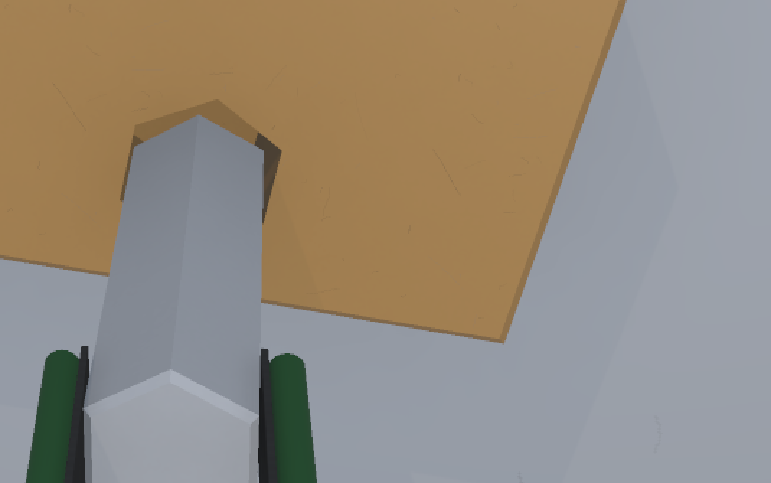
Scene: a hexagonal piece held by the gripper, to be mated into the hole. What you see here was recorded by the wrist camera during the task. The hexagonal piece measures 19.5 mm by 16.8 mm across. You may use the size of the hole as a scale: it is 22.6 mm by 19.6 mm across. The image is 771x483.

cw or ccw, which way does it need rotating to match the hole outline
cw

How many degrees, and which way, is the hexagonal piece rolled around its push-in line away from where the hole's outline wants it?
11.2° counterclockwise.

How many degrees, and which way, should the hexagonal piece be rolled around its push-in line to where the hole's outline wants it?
11.2° clockwise.

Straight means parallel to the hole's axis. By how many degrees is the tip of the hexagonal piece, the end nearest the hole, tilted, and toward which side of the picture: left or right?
3.8° to the right
